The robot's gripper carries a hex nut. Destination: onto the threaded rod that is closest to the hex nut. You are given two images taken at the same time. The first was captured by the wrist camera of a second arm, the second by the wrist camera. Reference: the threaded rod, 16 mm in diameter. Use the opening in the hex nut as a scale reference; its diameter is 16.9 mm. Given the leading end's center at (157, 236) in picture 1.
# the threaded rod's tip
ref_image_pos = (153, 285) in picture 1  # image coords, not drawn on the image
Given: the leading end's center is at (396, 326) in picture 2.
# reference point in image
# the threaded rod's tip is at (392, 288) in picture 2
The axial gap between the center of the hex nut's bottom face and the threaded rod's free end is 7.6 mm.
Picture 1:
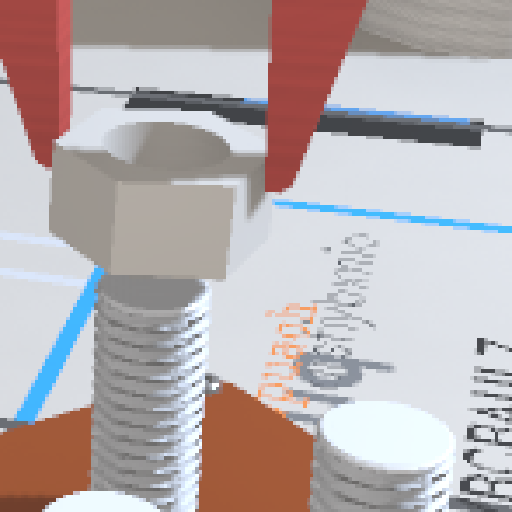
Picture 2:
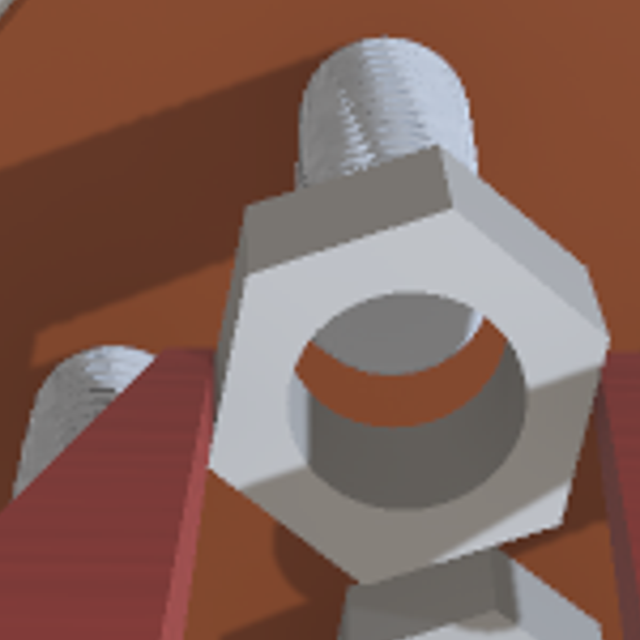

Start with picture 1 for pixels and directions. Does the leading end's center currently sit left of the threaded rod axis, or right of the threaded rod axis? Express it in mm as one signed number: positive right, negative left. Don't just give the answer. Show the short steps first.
Leading end at (157, 236), threaded rod at (153, 285)
Gap along the axis ≈ 7.6 mm
Pushed straight on, it lands at (154, 285)
Its miss has a component of 1.4 px right
Scale that way ≈ 7.43 px/mm
Offset = 1.4 / 7.43 = 0.2 mm
Final answer: 0.2
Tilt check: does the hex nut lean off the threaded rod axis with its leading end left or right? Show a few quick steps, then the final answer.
Leading end at (157, 236)
10 mm back along its center line: (163, 169)
If it were straight, that would be at (160, 169)
The difference has a component of 3.1 px right
At about 7.65 px/mm, that's 3.1 / 7.65 = 0.4 mm
Its back end leans asin(0.4 / 10) = 2° that way, so its leading end points left
Final answer: left
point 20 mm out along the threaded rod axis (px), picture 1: (159, 153)
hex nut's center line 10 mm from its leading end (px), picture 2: (404, 381)
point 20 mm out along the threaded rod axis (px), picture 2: (397, 400)
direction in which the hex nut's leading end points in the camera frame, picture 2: [-0.06, -0.40, 0.92]
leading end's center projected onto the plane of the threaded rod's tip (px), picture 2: (394, 286)
